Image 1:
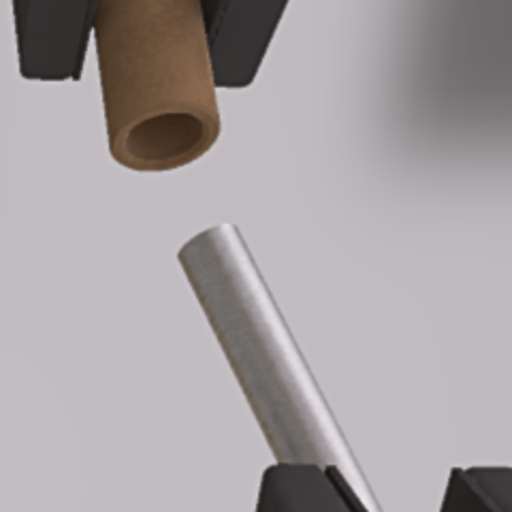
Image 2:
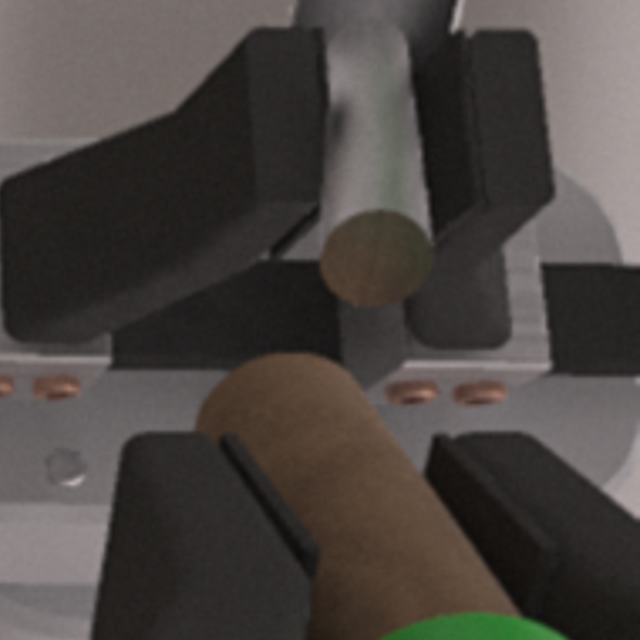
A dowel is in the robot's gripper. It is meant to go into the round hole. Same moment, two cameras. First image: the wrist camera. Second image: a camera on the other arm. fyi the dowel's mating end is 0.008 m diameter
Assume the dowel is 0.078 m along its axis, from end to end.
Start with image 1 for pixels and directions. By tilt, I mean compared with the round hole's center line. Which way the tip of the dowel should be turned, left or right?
It should be turned to the right.
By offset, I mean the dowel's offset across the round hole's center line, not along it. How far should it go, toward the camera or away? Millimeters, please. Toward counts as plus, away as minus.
+13.0 mm
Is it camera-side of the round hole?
No.
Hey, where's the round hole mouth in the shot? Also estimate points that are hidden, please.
(164, 140)
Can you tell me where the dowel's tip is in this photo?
(207, 244)
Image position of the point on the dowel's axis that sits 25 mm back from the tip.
(295, 419)
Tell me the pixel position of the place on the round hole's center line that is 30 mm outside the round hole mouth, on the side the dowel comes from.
(200, 374)
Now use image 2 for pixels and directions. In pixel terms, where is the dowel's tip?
(375, 258)
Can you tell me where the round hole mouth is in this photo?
(278, 426)
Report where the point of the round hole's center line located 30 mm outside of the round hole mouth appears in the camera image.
(194, 280)
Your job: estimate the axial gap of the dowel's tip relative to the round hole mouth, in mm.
7.1 mm
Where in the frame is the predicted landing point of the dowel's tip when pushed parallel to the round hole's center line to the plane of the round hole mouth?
(405, 293)
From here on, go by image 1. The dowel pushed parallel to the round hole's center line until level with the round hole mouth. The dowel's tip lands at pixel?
(199, 195)
